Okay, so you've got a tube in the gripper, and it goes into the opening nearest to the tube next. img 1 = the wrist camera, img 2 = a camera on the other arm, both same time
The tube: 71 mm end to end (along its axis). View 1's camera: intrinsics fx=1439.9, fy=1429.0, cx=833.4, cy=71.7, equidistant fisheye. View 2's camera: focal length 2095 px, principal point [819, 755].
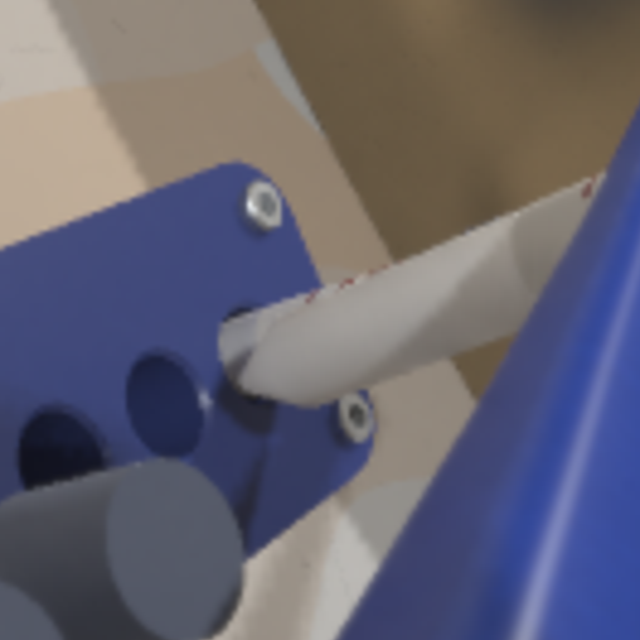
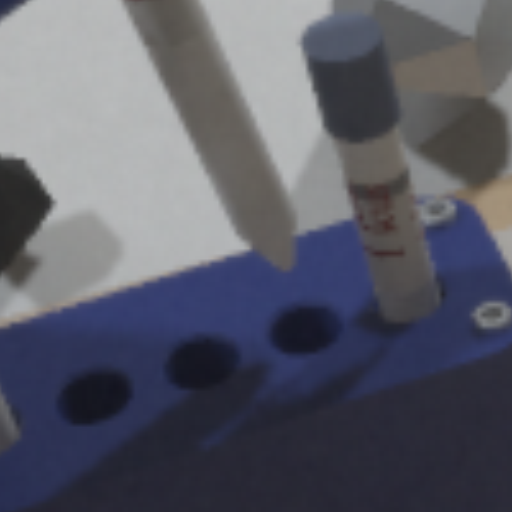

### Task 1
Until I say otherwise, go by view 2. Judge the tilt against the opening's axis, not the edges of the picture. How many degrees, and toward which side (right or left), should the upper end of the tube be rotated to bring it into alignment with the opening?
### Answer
7° to the right

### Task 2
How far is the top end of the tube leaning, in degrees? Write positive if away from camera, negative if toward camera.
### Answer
+4°

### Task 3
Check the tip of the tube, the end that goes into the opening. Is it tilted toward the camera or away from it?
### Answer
Toward the camera

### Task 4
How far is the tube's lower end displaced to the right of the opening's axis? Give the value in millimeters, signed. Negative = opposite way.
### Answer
0.1

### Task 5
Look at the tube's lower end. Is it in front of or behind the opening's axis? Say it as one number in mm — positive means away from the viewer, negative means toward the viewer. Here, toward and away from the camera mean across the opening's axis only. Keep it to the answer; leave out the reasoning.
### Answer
0.1
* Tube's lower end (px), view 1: [248, 381]
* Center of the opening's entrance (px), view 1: [169, 406]
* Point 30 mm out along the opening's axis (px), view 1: [424, 329]
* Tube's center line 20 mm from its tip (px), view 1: [404, 318]
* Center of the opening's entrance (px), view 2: [304, 327]
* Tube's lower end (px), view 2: [286, 266]
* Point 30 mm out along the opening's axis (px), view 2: [245, 139]
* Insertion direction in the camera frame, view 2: [0.04, 0.59, 0.81]
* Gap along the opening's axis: 10.3 mm
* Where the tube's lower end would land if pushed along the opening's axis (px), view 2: [305, 326]
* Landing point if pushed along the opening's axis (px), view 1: [170, 404]
